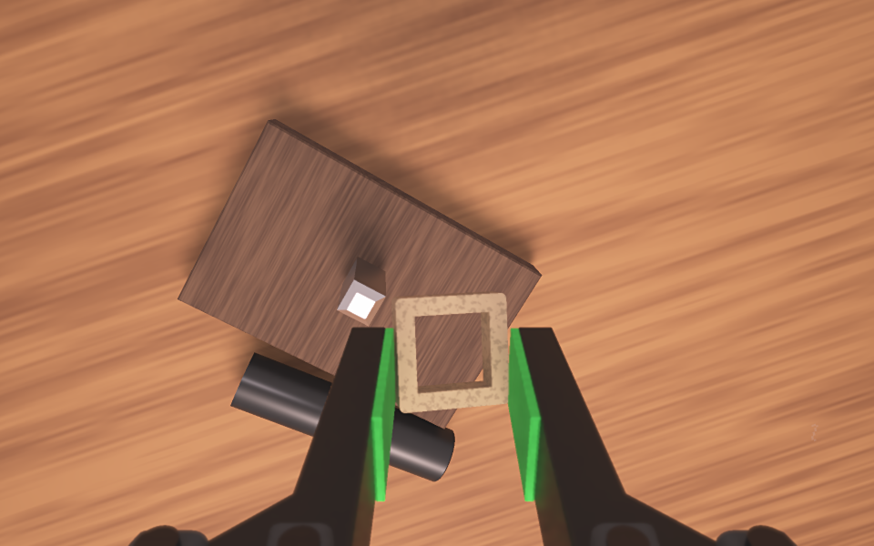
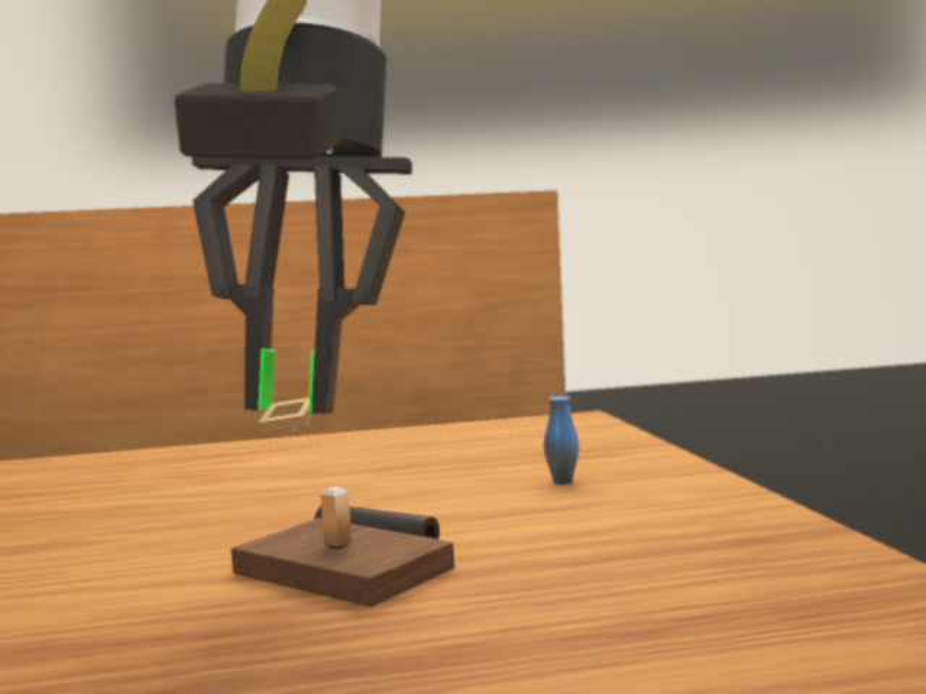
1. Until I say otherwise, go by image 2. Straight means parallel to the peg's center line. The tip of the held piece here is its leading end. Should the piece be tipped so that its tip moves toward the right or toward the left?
Its tip should move toward the left.
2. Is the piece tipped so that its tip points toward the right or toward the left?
Its tip points toward the right.
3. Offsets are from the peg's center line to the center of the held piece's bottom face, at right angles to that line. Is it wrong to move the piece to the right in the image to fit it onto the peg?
No
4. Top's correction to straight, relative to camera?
11° away from the camera.
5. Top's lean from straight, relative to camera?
11° toward the camera.
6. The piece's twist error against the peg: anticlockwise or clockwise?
The twist error is anticlockwise.
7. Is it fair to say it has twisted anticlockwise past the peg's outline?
Yes
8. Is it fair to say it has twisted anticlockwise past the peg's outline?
Yes
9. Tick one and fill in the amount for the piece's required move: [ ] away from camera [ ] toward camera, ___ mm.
Toward camera, 4 mm
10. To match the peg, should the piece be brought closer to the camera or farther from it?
Closer
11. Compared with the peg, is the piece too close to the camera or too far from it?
Too far
